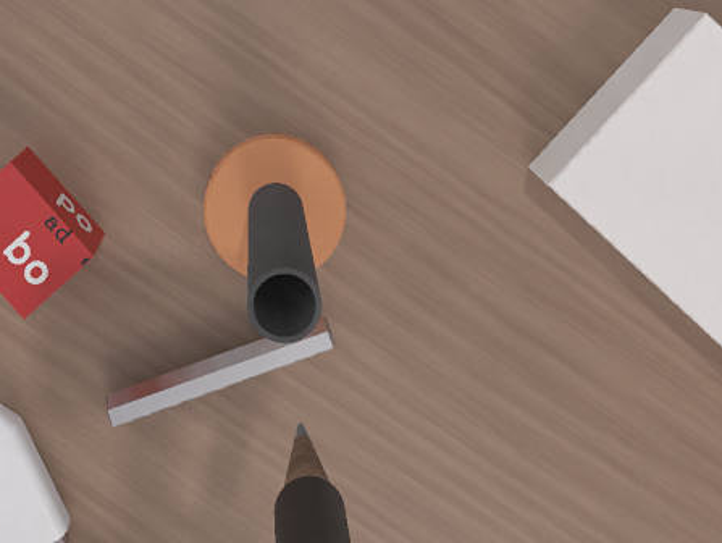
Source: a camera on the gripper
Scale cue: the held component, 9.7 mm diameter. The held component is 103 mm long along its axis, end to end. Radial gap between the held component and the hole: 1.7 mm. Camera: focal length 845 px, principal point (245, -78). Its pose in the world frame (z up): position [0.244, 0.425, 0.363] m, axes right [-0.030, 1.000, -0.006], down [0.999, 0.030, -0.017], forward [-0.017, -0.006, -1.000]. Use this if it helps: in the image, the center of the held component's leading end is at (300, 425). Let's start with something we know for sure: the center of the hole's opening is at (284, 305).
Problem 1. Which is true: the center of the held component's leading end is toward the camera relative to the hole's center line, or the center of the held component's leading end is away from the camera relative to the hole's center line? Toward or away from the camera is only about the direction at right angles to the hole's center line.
away

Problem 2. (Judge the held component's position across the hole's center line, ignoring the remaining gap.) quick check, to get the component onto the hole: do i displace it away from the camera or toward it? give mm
toward the camera, 1.5 mm

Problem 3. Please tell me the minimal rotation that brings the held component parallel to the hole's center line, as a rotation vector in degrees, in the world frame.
[0, 0, 0]

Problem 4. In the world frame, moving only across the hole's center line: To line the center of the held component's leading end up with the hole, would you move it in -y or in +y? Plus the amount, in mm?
-y, 1.0 mm

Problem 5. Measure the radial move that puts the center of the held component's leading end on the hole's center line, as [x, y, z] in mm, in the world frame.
[-1.4, -1.0, 0.0]

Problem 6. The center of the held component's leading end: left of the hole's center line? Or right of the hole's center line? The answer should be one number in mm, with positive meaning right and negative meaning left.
0.8

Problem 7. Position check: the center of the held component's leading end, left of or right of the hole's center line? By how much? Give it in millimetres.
right, 0.8 mm
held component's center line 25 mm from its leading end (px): (312, 536)
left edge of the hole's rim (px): (253, 308)
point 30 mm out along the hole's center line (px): (291, 380)
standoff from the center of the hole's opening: 41.0 mm
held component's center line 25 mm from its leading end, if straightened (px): (312, 536)
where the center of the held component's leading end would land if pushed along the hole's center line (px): (288, 312)
